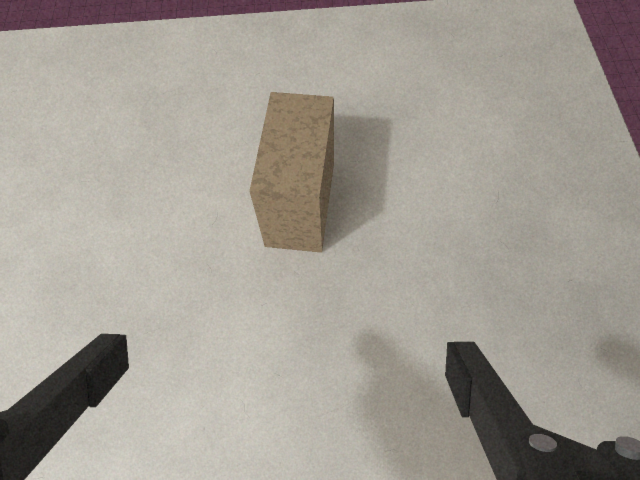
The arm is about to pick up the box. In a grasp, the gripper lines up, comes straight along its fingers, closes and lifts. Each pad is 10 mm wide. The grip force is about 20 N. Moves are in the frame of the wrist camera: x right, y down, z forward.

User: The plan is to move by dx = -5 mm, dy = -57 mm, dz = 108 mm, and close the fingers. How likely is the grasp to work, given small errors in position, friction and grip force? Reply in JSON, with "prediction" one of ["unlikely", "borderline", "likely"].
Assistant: {"prediction": "borderline"}
